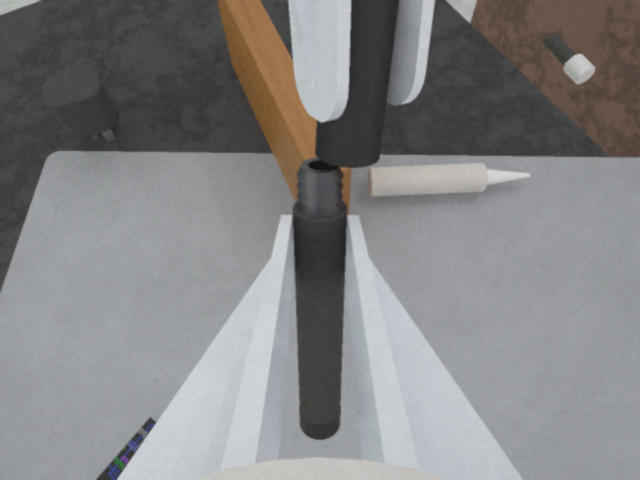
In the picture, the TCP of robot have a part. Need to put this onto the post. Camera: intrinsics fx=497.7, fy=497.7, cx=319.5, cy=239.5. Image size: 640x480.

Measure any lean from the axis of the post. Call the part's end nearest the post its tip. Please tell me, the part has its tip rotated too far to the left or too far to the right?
Too far to the left.

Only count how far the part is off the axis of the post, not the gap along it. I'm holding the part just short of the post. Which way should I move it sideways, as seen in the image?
Left.

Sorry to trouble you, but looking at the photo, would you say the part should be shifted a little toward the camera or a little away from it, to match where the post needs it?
toward

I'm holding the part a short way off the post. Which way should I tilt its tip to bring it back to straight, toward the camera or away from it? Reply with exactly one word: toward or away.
away

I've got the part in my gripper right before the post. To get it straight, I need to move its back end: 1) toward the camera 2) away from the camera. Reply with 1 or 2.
1
